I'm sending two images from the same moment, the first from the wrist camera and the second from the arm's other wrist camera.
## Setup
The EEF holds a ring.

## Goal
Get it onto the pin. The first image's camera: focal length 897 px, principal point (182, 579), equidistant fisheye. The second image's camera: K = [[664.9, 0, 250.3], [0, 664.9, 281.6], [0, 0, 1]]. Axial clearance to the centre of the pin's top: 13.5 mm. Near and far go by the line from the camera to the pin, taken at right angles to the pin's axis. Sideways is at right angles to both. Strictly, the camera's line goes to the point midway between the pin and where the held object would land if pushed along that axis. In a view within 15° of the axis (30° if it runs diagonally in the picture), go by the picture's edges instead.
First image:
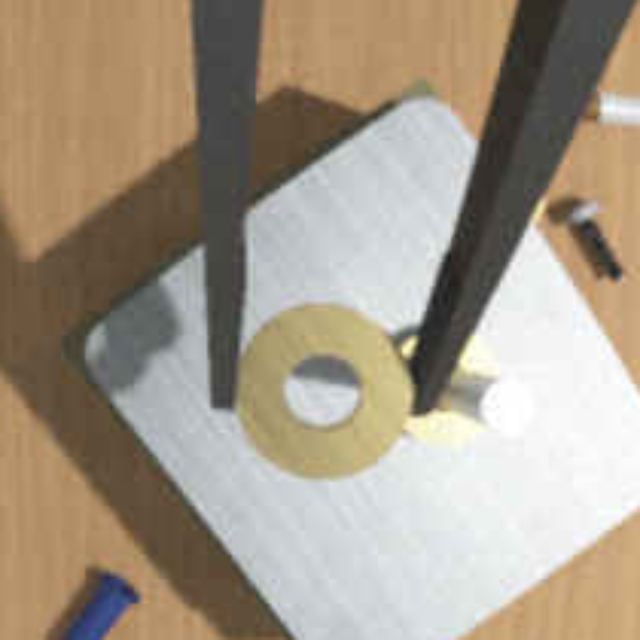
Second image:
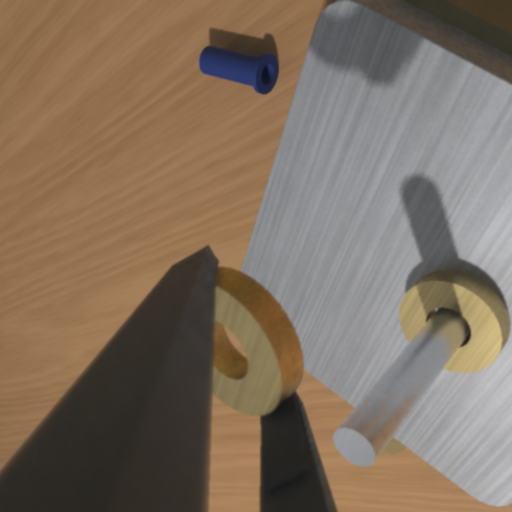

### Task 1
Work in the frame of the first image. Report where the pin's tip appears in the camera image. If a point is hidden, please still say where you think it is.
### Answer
(509, 407)

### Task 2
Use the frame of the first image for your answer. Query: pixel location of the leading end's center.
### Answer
(321, 387)

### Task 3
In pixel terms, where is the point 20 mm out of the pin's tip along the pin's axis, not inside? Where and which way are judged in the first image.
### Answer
(543, 419)

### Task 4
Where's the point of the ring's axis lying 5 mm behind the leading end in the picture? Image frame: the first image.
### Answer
(323, 392)

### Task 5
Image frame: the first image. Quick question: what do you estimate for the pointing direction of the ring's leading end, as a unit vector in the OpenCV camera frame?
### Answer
[0.10, -0.36, 0.93]

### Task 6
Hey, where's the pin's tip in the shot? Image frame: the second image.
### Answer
(353, 447)

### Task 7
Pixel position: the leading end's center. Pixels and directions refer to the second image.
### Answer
(246, 333)

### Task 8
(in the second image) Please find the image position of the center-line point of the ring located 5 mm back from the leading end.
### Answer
(229, 345)

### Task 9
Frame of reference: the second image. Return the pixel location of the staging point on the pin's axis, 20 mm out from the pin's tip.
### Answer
(305, 508)

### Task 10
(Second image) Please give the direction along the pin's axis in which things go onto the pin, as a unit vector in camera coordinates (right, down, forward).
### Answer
[0.60, -0.47, 0.65]

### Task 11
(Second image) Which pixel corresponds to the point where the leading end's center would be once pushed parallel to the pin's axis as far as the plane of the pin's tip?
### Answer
(284, 300)

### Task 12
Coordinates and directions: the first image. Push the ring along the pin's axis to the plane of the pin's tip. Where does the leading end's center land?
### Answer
(314, 382)

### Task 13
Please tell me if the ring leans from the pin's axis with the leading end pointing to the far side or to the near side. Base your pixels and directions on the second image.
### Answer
Near side

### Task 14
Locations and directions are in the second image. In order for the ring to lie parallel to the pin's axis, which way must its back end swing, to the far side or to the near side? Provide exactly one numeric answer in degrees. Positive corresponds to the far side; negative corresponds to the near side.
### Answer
-3

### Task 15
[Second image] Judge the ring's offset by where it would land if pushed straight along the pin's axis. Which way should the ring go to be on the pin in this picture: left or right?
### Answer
right

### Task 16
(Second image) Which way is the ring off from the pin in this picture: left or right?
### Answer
left

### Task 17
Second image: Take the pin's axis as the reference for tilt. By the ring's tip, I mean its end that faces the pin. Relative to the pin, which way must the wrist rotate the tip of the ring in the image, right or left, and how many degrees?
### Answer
Left, 5 degrees

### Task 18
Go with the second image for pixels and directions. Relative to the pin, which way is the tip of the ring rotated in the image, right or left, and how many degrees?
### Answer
Right, 5 degrees

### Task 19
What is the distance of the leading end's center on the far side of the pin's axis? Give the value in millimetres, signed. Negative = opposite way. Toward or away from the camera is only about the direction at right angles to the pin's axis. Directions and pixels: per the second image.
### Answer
-20
